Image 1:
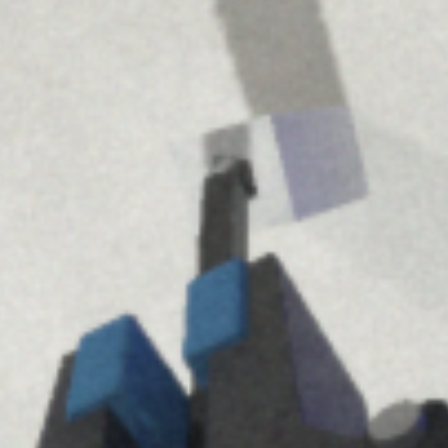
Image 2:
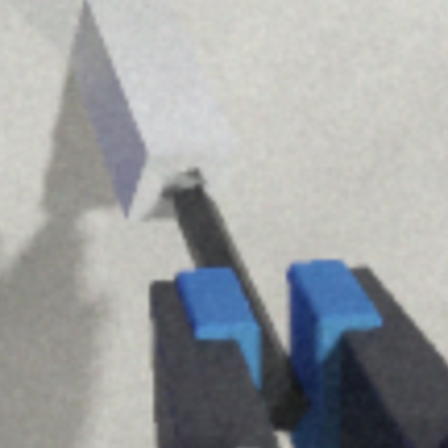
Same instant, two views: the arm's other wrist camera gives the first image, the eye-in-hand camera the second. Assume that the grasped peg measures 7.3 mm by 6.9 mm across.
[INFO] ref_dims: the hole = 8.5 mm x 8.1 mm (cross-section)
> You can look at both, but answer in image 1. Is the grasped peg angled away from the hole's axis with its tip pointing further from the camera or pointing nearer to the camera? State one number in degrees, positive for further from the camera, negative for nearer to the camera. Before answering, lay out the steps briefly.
Tip at x=222, y=190
20 mm back along its center line: x=220, y=252
If it were straight, that would be at x=169, y=204
The difference has a component of 31.4 px nearer to the camera
At about 6.68 px/mm, that's 31.4 / 6.68 = 4.7 mm
Its back end leans asin(4.7 / 20) = 14° that way, so its tip points further from the camera
So: 14
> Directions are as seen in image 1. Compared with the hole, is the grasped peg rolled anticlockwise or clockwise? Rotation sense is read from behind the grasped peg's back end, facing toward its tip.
anticlockwise
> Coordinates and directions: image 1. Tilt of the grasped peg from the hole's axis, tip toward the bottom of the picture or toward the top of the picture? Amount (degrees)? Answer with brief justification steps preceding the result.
Tip at x=222, y=190
20 mm back along its center line: x=220, y=252
If it were straight, that would be at x=169, y=204
The difference has a component of 59.3 px toward the bottom of the picture
At about 7.32 px/mm, that's 59.3 / 7.32 = 8.1 mm
Its back end leans asin(8.1 / 20) = 24° that way, so its tip points toward the top of the picture
So: up, 24°
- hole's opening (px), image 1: x=231, y=182
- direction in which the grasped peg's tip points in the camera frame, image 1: [0.02, -0.56, 0.83]
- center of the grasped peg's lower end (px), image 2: x=192, y=203
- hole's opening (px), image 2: x=183, y=187
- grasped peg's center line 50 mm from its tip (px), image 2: x=254, y=347
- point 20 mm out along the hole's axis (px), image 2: x=220, y=277
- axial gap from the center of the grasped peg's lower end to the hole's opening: 4.6 mm
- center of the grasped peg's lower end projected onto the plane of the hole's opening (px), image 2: x=184, y=183
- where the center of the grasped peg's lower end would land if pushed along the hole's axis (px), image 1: x=233, y=188
